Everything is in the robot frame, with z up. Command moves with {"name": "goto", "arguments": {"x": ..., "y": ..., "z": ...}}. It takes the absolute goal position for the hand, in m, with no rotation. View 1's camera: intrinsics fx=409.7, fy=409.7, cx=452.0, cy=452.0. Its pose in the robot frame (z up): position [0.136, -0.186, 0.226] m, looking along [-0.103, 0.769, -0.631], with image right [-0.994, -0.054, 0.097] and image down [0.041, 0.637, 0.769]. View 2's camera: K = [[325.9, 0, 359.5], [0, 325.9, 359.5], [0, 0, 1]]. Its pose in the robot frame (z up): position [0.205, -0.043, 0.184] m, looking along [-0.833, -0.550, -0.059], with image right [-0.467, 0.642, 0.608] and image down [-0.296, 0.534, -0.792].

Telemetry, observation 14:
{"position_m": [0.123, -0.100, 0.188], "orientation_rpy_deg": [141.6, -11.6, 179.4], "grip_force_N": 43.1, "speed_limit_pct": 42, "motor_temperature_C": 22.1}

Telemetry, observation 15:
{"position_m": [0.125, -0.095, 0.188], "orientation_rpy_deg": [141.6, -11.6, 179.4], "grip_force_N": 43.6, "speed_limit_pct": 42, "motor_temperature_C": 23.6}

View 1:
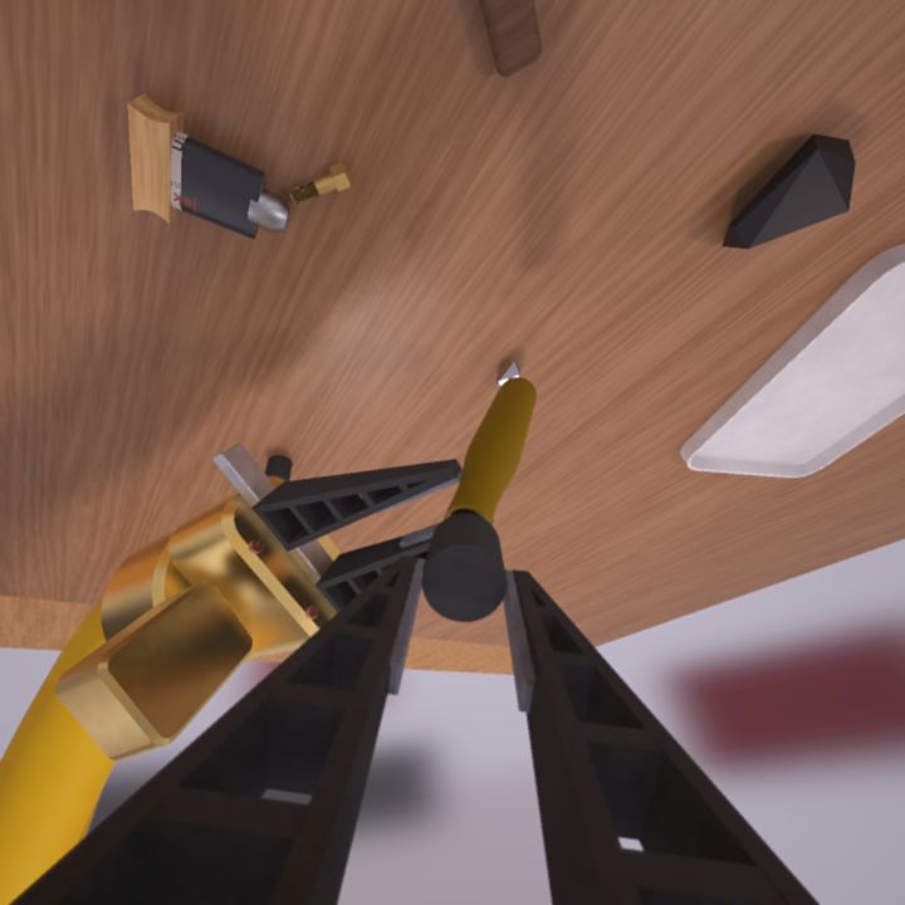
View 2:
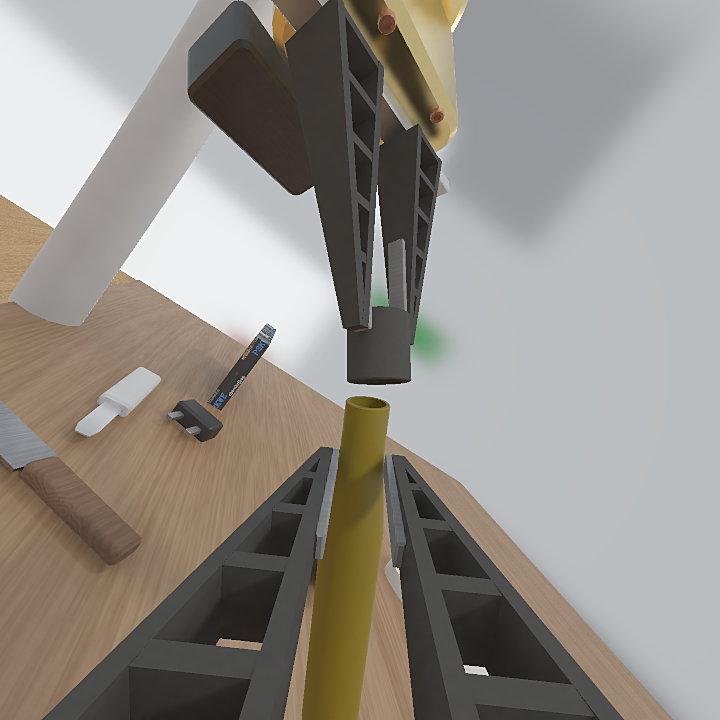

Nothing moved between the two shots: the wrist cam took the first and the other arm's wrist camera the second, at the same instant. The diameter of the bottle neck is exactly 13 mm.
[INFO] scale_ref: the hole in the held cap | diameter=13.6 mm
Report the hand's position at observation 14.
[0.123, -0.100, 0.188]
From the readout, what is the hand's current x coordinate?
0.125
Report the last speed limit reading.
42%
